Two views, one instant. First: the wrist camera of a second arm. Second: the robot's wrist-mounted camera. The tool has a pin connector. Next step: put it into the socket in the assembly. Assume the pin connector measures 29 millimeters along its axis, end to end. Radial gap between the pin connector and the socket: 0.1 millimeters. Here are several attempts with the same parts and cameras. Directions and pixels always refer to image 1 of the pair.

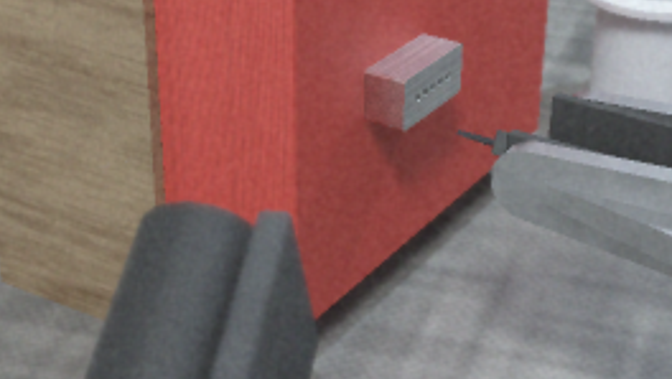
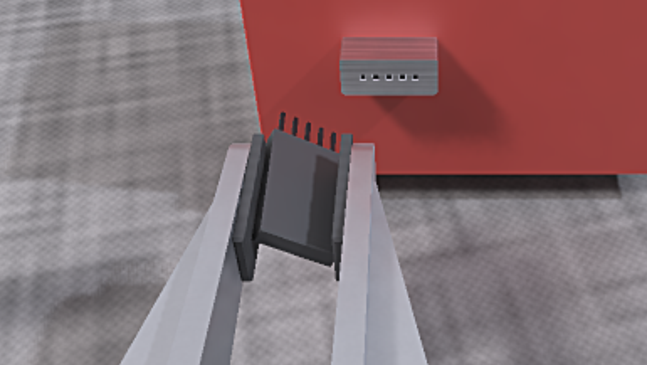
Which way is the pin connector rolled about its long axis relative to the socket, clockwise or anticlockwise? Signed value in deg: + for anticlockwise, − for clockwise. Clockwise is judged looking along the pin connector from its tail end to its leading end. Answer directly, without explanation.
-30
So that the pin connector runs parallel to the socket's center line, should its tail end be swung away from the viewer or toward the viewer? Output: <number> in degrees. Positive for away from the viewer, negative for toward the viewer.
-1
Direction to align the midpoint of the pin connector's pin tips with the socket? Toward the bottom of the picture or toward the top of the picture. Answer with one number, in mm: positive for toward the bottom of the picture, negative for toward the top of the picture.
-6
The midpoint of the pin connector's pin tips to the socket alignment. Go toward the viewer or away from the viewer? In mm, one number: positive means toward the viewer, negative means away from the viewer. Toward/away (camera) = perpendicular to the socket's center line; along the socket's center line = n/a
-13

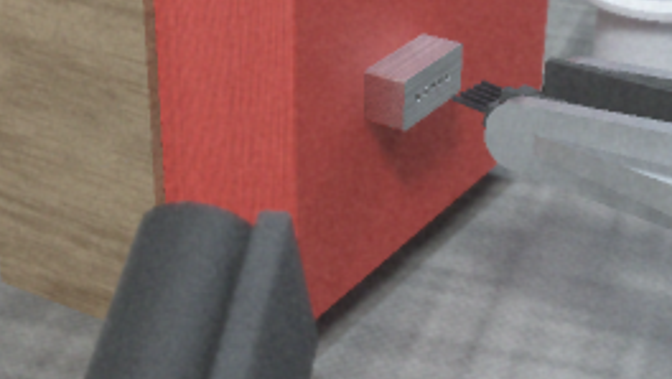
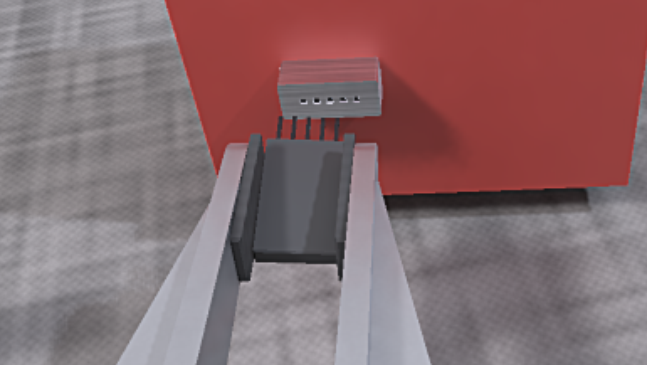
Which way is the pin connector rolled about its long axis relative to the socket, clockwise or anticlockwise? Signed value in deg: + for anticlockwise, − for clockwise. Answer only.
-7
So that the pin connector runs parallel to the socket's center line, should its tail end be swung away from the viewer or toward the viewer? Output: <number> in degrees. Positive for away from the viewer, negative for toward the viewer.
-4
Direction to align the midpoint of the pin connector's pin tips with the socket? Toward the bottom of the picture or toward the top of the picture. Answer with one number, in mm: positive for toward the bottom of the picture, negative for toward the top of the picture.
+1
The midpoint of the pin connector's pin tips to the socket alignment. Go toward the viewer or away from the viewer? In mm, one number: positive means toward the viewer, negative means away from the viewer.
-4
